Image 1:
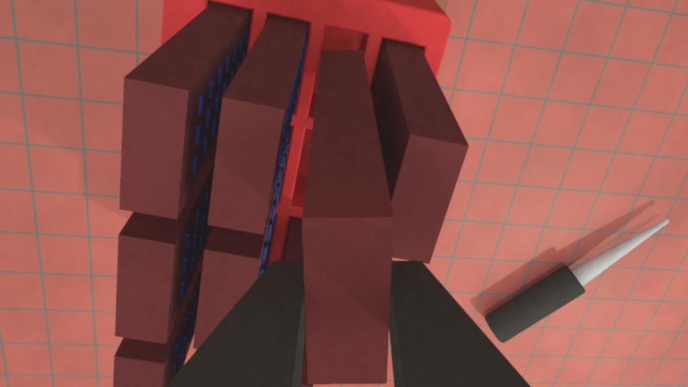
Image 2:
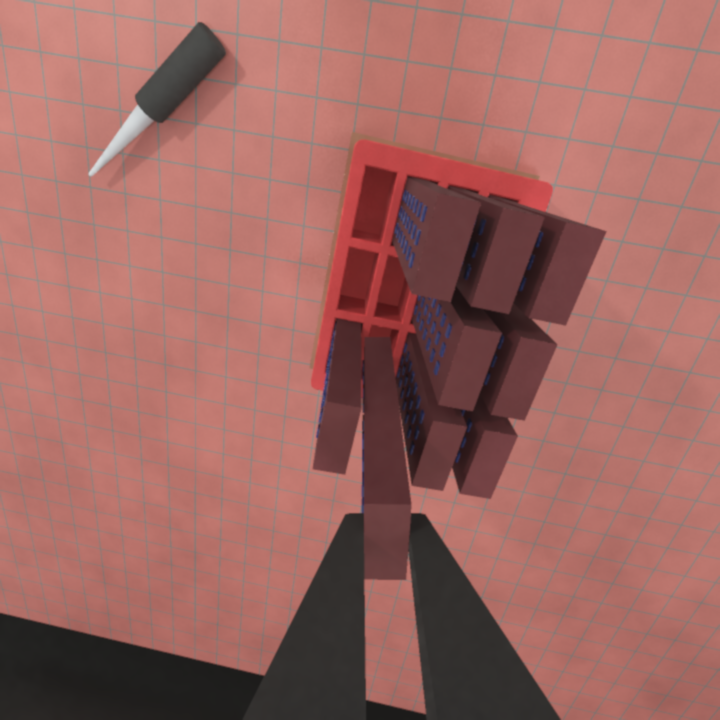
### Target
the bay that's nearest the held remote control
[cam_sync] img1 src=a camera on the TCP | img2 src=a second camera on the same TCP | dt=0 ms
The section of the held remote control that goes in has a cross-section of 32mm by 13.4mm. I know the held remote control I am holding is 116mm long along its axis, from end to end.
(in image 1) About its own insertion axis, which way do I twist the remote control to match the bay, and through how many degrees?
Clockwise, through 12 degrees.

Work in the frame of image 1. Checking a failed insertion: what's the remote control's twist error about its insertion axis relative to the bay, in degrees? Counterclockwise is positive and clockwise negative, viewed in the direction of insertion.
12°

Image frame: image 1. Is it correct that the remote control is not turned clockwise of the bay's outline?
Yes

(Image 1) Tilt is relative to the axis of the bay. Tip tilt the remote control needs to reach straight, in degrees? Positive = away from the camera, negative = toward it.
-2°

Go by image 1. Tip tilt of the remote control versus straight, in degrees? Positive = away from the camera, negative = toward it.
+2°

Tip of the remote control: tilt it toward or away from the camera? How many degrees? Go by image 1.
Toward, 2°

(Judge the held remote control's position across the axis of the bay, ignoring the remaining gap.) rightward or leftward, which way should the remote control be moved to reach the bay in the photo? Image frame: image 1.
leftward

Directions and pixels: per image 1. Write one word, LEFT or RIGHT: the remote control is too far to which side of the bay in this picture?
RIGHT

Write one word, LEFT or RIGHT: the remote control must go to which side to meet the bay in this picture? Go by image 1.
LEFT

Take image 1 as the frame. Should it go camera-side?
Yes.

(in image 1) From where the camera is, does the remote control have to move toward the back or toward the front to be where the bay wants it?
front
